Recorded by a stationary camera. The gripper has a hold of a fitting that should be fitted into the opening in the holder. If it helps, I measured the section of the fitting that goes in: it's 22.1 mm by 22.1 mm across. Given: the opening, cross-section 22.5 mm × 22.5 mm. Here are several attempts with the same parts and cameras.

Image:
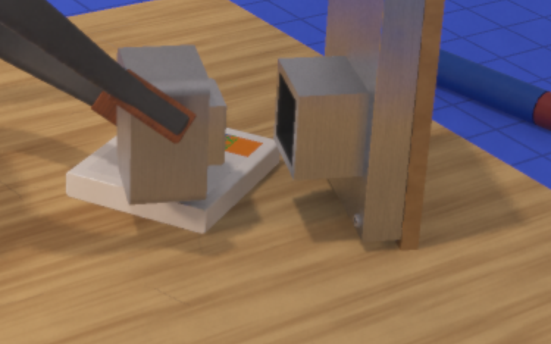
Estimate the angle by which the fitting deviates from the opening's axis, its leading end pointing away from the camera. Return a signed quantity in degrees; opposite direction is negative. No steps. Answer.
0
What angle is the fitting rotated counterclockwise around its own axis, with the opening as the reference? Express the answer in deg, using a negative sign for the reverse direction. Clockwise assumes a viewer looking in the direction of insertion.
0

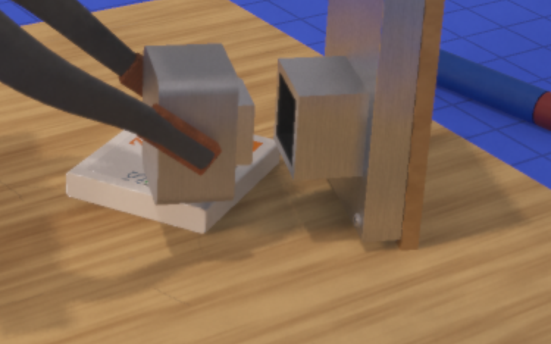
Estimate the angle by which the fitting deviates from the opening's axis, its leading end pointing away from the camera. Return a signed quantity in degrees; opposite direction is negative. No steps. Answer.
0
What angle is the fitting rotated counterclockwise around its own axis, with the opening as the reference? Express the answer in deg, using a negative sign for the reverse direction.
0
